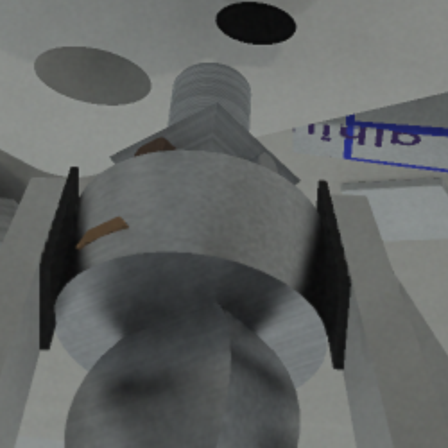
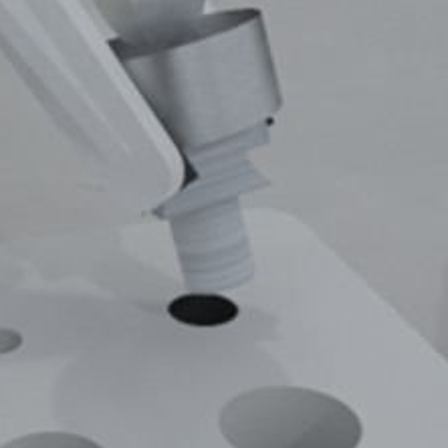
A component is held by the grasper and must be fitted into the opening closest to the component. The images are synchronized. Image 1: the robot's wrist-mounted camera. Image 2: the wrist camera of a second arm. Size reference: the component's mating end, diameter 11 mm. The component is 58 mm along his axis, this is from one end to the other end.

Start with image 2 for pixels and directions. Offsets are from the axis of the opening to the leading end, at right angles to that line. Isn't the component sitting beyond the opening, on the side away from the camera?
No

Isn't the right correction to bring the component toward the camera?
No

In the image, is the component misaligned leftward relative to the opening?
No

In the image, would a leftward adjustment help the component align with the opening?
Yes

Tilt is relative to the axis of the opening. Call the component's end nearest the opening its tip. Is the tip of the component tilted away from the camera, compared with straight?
No

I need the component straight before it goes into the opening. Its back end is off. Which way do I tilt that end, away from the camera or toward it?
Toward the camera.

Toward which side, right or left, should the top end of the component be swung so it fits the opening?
right

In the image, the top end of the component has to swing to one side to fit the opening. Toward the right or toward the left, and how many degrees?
Toward the right, 15°
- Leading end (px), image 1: (212, 89)
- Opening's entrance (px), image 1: (255, 24)
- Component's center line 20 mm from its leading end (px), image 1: (200, 203)
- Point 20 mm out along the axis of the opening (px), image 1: (240, 154)
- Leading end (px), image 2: (221, 280)
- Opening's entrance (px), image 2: (203, 309)
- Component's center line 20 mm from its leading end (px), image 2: (189, 156)
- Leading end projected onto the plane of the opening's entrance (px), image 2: (220, 329)
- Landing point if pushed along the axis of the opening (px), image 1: (219, 36)

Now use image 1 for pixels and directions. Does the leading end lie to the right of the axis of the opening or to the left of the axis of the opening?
Left

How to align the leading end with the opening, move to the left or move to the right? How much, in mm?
4.9 mm right

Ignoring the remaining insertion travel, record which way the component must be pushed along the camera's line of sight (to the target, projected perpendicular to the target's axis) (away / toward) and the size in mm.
Toward, 4.9 mm

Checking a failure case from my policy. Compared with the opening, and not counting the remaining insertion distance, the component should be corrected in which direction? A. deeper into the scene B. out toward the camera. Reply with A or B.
B
